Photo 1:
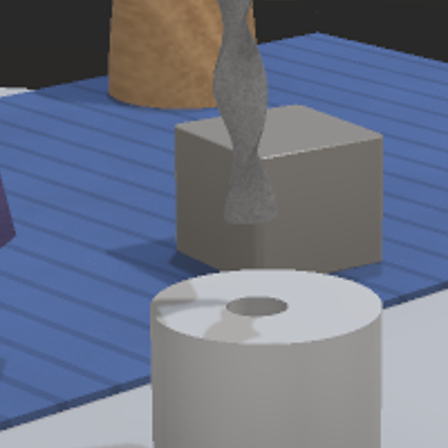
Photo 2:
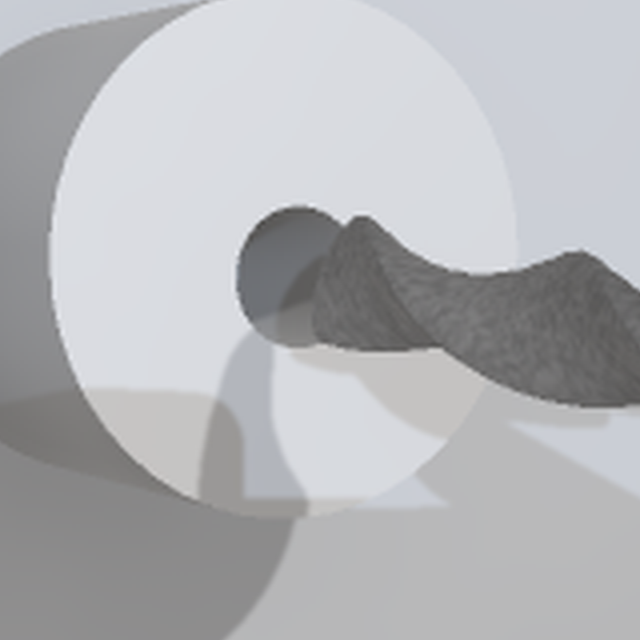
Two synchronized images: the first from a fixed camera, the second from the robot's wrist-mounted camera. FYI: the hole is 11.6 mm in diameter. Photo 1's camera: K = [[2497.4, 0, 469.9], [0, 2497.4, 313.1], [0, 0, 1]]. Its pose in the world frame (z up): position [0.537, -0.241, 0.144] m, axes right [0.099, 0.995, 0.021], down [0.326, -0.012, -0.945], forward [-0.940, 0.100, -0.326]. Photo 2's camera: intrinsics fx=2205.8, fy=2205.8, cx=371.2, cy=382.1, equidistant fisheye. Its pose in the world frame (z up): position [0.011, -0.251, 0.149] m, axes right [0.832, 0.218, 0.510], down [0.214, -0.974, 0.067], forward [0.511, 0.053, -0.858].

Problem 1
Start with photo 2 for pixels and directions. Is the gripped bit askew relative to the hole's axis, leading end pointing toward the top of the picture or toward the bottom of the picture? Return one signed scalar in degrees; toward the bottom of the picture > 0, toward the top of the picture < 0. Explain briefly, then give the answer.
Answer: Leading end at [343, 279]
30 mm back along its center line: [604, 334]
If it were straight, that would be at [583, 293]
The difference has a component of 40.2 px toward the bottom of the picture
At about 15.96 px/mm, that's 40.2 / 15.96 = 2.5 mm
Its rear end leans asin(2.5 / 30) = 5° that way, so its leading end points toward the top of the picture
Final answer: -5

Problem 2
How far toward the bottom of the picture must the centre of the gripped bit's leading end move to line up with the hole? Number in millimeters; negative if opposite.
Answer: 0.0

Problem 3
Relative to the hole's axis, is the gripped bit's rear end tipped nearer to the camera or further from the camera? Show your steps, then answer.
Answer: If it were straight, the gripped bit would be seen about 30° from end-on
It's seen about 34° from end-on
Its rear end leans 34 - 30 = 4° further from the camera, so its leading end points nearer to the camera
Final answer: further

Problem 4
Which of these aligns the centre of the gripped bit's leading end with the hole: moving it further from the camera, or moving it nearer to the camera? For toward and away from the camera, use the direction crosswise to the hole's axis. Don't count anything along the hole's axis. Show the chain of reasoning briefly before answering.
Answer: Photo 2: leading end at [343, 279], hole at [299, 277]
Photo 1: leading end at [251, 219], hole at [257, 306]
Let g be the gap along the axis, d the offset away from photo 2's camera, and s the offset downward in photo 2
s ≈ 0.0 mm
In photo 2 it looks 3.3 mm out along the axis: 0.48 g + 0.88 d = 3.3
In photo 1 it looks 16.2 mm out along the axis: 0.95 g - 0.32 d - 0.07 s = 16.2
Solving: g = 15.5 mm, d = -4.7 mm
Final answer: further
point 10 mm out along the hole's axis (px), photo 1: [256, 255]
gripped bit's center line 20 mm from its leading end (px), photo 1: [242, 117]
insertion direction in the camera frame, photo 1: [-0.02, 0.95, 0.33]
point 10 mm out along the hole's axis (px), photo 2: [361, 280]
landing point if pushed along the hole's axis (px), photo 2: [246, 274]
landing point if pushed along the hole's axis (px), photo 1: [251, 298]
